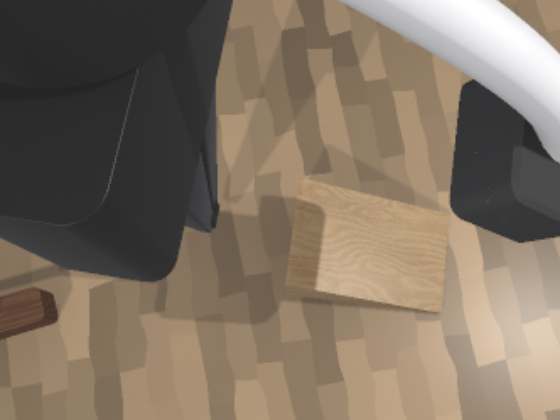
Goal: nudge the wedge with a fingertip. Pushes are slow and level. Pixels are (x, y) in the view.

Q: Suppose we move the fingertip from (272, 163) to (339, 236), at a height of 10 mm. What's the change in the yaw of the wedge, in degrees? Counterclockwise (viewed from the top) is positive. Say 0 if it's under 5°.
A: 0
